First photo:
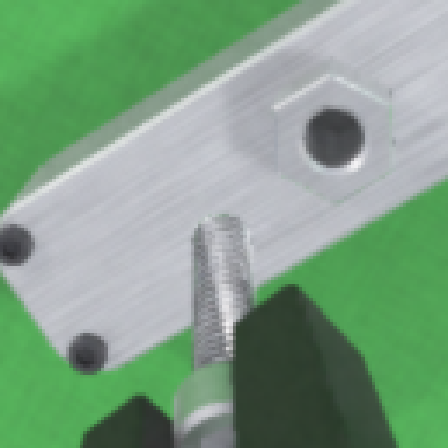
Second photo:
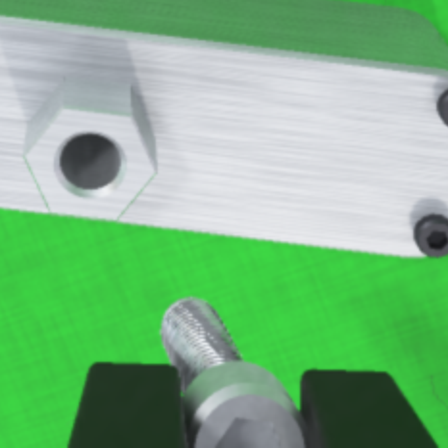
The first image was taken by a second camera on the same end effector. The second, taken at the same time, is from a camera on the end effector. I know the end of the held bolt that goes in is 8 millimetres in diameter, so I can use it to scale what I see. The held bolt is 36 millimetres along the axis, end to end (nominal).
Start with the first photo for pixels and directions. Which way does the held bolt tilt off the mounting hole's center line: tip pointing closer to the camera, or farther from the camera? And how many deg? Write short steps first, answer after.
Tip at (221, 236)
30 mm back along its center line: (229, 409)
If it were straight, that would be at (189, 337)
The difference has a component of 68.1 px farther from the camera
At about 8.37 px/mm, that's 68.1 / 8.37 = 8.1 mm
Its tail end leans asin(8.1 / 30) = 16° that way, so its tip points closer to the camera
Answer: 16° closer
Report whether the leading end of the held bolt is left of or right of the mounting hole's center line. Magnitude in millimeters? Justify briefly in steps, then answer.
Tip at (221, 236), mounting hole at (333, 140)
Gap along the axis ≈ 29.9 mm
Pushed straight in, it lands at (243, 164)
Its miss has a component of 82.3 px left
Scale that way ≈ 6.54 px/mm
Offset = 82.3 / 6.54 = 12.6 mm
Answer: 12.6 mm left
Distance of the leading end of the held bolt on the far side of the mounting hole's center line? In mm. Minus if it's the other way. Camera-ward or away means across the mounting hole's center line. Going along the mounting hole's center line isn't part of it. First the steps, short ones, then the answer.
The first photo: tip at (221, 236), mounting hole at (333, 140)
The second photo: tip at (190, 328), mounting hole at (90, 164)
Let g be the gap along the axis, d the offset away from the first photo's camera, and s the offset to the right in the first photo
s ≈ -12.6 mm
In the first photo it looks 14.1 mm out along the axis: 0.29 g + 0.95 d + 0.1 s = 14.1
In the second photo it looks 19.2 mm out along the axis: 0.5 g - 0.56 d - 0.66 s = 19.2
Solving: g = 29.7 mm, d = 7.1 mm
Answer: 7.1
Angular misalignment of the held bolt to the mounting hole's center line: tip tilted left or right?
Left
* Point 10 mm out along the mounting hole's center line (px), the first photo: (331, 160)
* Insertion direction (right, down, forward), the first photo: [0.11, -0.20, 0.97]
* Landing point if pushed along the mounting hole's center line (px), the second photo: (177, 198)
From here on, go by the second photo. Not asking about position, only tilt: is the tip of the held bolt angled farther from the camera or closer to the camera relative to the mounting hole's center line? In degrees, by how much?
19° farther
